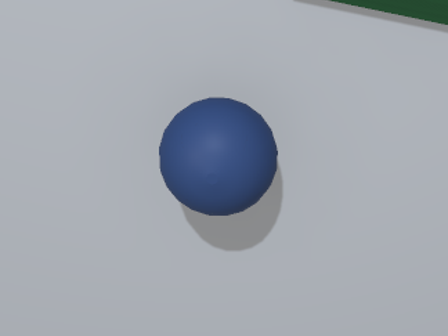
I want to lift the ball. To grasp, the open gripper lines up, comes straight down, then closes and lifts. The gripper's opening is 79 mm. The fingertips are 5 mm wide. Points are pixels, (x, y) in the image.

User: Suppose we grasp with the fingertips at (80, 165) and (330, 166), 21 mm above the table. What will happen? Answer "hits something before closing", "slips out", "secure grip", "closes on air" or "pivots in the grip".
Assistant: secure grip
